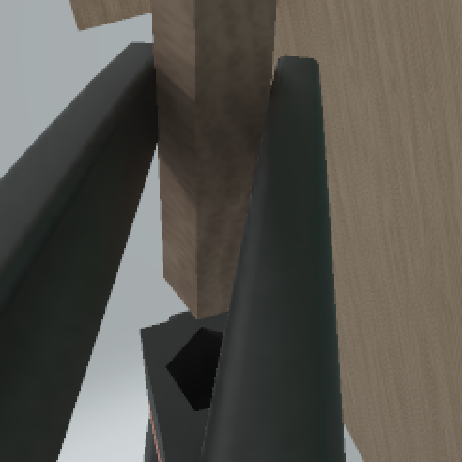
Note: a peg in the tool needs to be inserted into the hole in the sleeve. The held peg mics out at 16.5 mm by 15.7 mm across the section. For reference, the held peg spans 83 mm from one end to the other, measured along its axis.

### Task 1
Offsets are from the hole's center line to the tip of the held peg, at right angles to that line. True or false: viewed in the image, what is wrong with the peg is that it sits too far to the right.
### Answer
True

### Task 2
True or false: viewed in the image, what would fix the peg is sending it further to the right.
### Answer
False

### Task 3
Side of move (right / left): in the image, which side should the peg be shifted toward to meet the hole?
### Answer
Left

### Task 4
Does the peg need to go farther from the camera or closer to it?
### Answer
Farther from the camera, by 1.9 mm.
